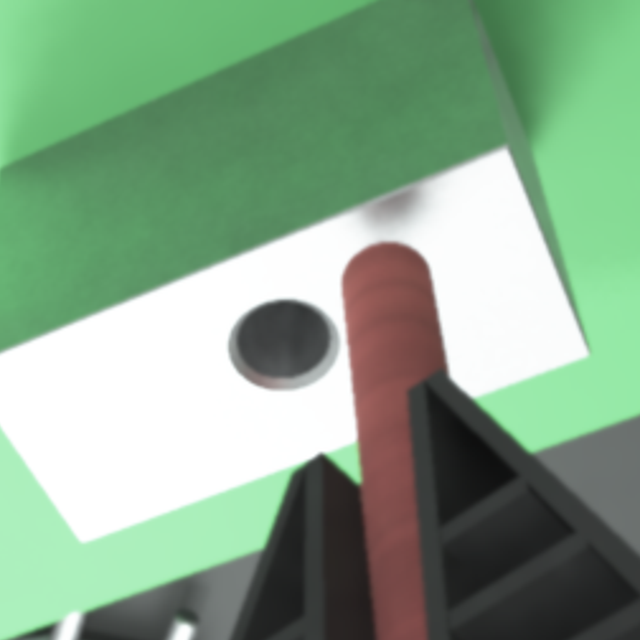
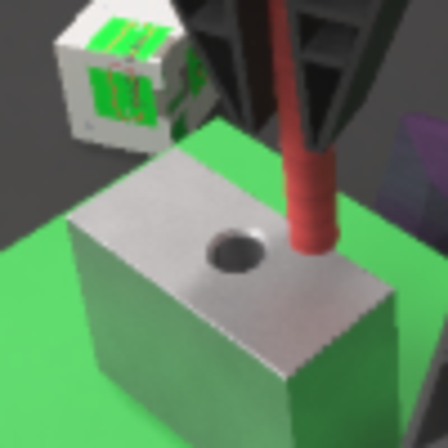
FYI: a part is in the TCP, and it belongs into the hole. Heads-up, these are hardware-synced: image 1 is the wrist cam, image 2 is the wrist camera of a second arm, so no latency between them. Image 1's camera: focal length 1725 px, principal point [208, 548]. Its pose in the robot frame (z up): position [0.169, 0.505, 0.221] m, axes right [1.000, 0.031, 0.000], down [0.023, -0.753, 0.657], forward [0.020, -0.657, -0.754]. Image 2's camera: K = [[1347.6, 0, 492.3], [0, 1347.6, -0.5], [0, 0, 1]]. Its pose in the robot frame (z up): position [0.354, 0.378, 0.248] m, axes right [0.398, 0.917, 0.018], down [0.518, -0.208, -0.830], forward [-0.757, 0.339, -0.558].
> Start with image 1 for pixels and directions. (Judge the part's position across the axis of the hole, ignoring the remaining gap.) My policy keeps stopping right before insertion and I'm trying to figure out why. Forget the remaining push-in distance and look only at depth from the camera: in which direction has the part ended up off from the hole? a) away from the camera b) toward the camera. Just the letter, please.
b
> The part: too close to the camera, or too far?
Too close
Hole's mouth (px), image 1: [283, 345]
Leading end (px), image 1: [386, 281]
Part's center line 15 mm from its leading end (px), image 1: [399, 375]
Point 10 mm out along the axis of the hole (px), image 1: [287, 405]
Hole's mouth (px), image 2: [238, 249]
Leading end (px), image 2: [314, 238]
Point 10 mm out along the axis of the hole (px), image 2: [233, 207]
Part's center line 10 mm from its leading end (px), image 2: [311, 194]
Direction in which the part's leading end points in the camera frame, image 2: [-0.02, 0.83, 0.56]
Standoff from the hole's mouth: 6 mm
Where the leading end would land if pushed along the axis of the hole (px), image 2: [316, 264]
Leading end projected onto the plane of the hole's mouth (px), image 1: [381, 246]
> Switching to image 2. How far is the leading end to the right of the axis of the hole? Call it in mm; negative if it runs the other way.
13
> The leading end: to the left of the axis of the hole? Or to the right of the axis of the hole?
Right
